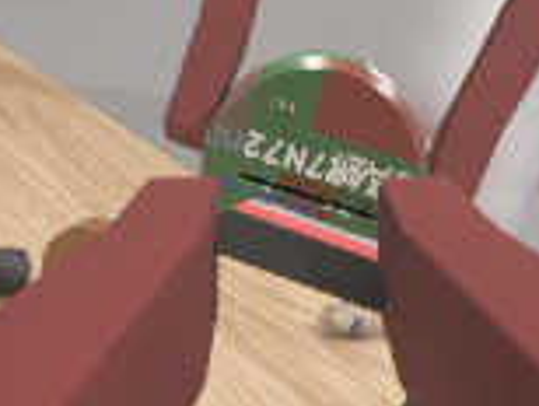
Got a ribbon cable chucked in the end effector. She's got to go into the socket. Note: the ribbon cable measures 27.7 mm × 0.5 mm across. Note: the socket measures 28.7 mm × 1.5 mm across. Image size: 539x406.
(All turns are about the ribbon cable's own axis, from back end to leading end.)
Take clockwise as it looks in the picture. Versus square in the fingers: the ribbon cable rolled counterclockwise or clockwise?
Clockwise
